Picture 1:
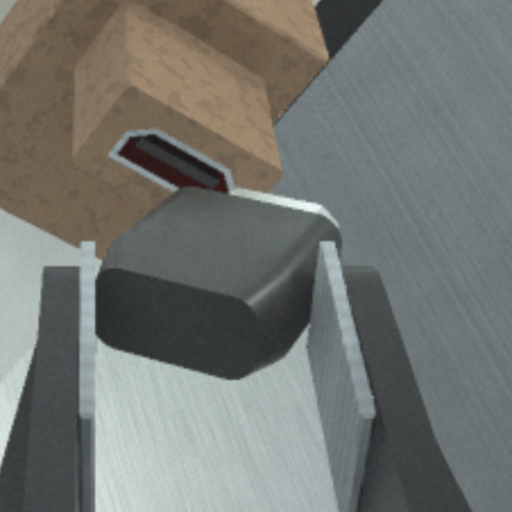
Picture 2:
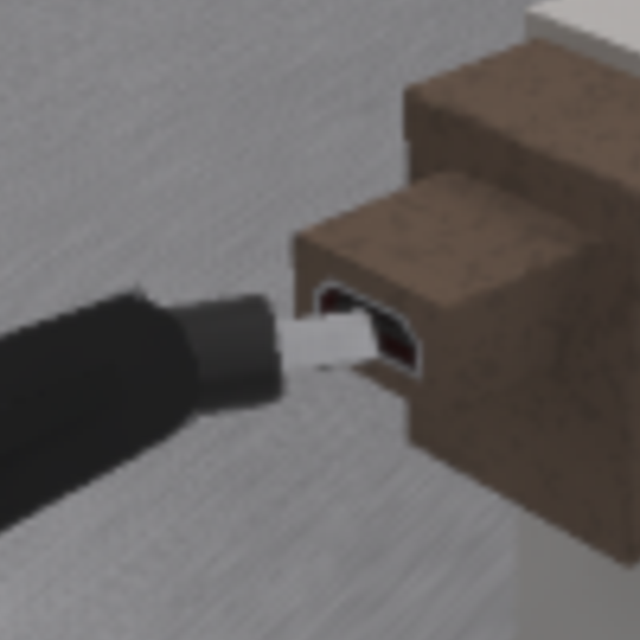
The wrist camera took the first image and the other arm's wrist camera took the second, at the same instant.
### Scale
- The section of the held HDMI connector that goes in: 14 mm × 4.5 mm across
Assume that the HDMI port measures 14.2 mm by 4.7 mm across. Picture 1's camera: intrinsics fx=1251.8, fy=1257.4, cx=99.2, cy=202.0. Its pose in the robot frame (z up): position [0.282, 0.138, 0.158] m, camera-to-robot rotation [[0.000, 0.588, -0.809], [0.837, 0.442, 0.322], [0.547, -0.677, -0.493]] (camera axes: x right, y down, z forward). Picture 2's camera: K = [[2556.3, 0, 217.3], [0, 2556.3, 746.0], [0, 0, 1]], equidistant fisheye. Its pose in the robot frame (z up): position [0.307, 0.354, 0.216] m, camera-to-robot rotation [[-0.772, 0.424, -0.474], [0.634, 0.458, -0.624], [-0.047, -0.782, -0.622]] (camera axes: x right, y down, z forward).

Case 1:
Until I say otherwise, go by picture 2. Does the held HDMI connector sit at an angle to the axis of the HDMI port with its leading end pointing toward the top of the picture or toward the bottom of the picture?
Down

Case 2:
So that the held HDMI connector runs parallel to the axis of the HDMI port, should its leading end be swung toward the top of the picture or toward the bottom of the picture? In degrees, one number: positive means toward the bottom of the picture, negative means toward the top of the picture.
-16

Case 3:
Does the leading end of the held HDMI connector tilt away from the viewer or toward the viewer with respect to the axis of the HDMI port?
Toward

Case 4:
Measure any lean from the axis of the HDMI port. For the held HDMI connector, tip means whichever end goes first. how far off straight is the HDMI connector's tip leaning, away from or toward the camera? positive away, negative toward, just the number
-25°

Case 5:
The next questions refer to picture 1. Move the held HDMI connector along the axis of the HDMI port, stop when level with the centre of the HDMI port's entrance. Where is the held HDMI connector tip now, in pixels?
[269, 169]

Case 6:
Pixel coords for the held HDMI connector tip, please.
[277, 214]

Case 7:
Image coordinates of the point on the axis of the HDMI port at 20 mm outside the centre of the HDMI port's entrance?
[187, 277]

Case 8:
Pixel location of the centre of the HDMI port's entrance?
[178, 167]

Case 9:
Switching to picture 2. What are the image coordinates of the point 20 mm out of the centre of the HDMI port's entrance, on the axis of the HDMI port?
[208, 396]

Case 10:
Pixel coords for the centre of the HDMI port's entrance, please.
[367, 324]

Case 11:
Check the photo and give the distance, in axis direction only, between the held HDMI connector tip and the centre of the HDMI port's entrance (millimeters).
8.8

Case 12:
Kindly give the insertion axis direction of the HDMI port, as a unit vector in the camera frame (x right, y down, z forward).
[0.77, -0.42, 0.47]

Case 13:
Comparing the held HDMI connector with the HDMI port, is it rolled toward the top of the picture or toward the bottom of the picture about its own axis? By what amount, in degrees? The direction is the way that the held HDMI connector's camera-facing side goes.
33° up

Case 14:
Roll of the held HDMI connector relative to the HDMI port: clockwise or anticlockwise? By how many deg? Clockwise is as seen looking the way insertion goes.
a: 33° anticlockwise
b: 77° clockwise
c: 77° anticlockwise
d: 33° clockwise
a

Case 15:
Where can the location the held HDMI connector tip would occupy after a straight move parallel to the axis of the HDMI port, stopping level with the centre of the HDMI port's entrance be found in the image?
[431, 306]

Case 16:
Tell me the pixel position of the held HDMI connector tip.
[362, 338]

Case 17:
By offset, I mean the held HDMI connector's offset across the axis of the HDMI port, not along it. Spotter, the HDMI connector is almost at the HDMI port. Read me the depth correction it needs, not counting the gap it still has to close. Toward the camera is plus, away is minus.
-10.6 mm

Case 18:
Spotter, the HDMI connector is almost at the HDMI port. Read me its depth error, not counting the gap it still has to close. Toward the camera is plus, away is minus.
+10.6 mm

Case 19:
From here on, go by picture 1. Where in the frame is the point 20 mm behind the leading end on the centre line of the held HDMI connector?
[215, 279]

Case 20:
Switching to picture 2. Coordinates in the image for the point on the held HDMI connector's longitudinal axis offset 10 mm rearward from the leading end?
[255, 352]

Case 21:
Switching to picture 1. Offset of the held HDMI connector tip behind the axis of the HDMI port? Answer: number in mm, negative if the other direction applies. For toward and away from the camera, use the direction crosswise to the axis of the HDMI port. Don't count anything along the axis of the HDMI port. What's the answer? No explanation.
2.1

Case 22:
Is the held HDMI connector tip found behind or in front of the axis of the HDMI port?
Behind

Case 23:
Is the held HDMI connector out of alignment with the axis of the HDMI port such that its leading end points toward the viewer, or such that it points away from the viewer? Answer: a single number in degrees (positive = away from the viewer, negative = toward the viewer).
20
